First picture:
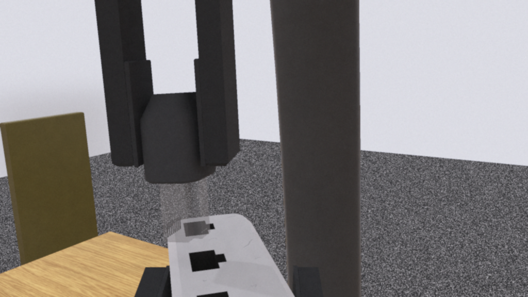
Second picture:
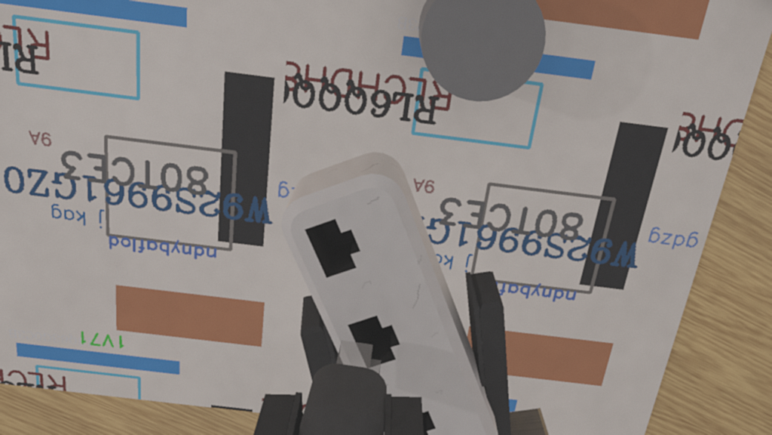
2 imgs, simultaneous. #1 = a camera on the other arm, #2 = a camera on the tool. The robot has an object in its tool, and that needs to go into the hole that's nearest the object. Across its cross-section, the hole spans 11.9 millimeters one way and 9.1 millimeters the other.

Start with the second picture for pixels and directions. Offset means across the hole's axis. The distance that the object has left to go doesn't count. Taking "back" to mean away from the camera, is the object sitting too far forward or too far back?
too far back

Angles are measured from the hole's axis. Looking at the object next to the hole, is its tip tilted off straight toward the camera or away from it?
Its tip is tilted off away from the camera.

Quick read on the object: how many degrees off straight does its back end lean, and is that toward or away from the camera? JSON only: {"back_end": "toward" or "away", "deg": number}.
{"back_end": "toward", "deg": 4}

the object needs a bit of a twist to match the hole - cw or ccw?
ccw

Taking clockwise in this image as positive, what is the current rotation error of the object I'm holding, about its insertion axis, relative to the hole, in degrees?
+29°

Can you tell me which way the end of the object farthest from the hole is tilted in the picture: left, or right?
Left

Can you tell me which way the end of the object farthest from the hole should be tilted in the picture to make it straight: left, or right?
Right

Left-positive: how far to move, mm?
-4 mm

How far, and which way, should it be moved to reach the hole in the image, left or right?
4 mm right

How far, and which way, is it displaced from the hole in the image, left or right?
4 mm left
